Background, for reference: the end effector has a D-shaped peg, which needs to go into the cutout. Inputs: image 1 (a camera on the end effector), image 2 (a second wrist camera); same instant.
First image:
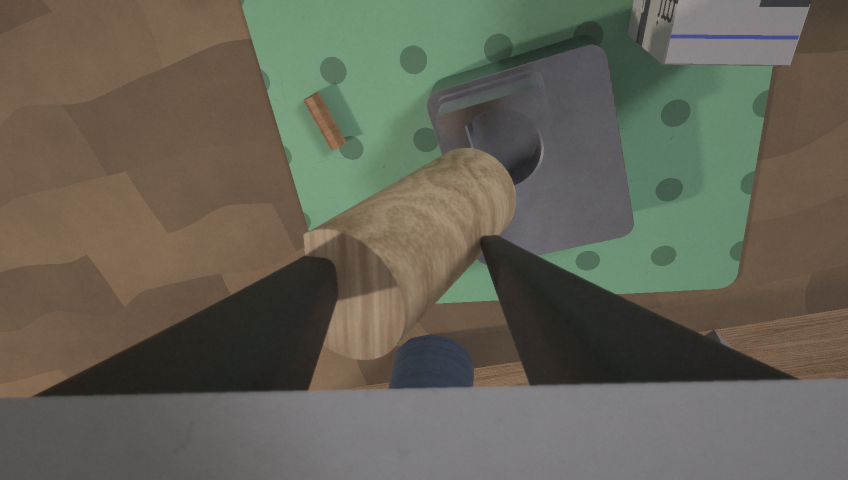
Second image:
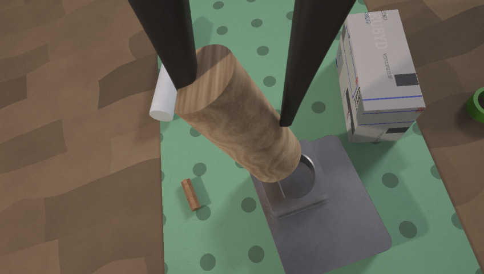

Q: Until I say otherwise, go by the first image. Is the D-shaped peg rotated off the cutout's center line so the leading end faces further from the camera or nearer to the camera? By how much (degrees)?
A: 6° further
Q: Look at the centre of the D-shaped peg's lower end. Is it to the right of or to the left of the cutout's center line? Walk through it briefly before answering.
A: Leading end at (469, 195), cutout at (499, 151)
Gap along the axis ≈ 45.3 mm
Pushed straight in, it lands at (473, 152)
Its miss has a component of 25.8 px to the left
Scale that way ≈ 2.21 px/mm
Offset = 25.8 / 2.21 = 11.7 mm
Answer: left
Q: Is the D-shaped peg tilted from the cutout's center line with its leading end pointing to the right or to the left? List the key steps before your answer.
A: Leading end at (469, 195)
50 mm back along its center line: (407, 244)
If it were straight, that would be at (462, 267)
The difference has a component of 56.4 px to the left
At about 3.25 px/mm, that's 56.4 / 3.25 = 17.4 mm
Its rear end leans asin(17.4 / 50) = 20° that way, so its leading end points to the right
Answer: right
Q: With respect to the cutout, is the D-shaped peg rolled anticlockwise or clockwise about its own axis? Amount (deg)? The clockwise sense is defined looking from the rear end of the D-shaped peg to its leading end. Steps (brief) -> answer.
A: Across its leading end, its midline runs from (435, 188) to (505, 202)
Matched to the cutout, that would run from (436, 200) to (504, 190)
So it's rolled about 18° clockwise
Answer: 18° clockwise
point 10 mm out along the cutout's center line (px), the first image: (499, 160)
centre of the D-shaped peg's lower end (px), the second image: (273, 155)
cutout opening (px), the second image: (290, 174)
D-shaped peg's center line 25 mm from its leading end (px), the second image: (257, 138)
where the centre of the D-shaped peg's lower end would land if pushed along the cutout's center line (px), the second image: (276, 175)
